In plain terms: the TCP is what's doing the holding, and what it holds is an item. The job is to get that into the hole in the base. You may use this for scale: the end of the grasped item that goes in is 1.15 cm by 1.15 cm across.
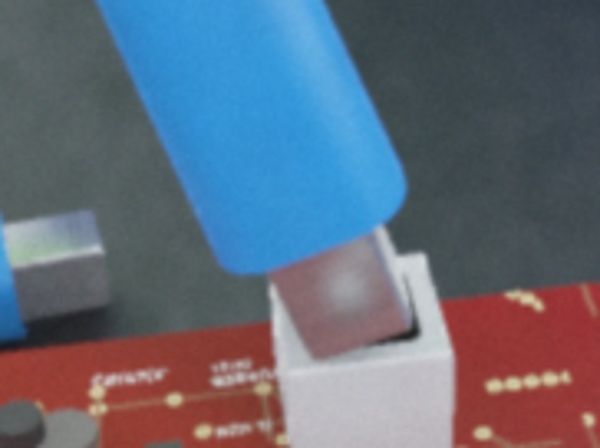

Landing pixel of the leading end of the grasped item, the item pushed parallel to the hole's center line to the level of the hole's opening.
[358, 333]
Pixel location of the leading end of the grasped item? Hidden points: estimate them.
[357, 315]
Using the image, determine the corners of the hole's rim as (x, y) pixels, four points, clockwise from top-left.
[295, 282], [403, 269], [422, 339], [308, 353]
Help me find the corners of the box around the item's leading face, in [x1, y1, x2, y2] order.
[305, 268, 413, 364]
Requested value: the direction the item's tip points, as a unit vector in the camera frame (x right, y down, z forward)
[0.35, 0.74, 0.58]
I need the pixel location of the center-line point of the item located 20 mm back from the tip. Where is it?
[287, 164]
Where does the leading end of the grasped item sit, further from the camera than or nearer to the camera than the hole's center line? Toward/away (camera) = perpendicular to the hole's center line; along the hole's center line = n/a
nearer
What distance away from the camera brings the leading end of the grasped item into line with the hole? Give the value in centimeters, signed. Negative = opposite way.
0.39
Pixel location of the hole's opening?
[357, 310]
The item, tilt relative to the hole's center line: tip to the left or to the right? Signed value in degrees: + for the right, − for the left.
18
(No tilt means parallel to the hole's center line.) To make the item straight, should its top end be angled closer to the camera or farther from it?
It should be angled closer to the camera.
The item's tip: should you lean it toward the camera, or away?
away
